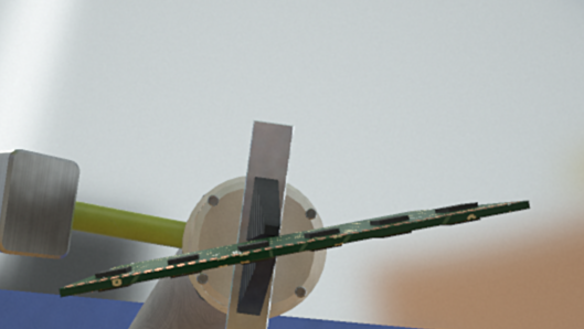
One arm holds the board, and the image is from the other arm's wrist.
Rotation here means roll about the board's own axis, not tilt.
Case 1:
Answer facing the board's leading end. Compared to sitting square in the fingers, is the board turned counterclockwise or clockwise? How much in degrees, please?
18° counterclockwise
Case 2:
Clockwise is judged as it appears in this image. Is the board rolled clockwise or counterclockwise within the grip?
counterclockwise
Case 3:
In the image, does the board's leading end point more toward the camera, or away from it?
toward
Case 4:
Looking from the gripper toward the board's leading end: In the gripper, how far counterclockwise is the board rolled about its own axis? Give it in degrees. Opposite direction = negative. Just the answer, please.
-18
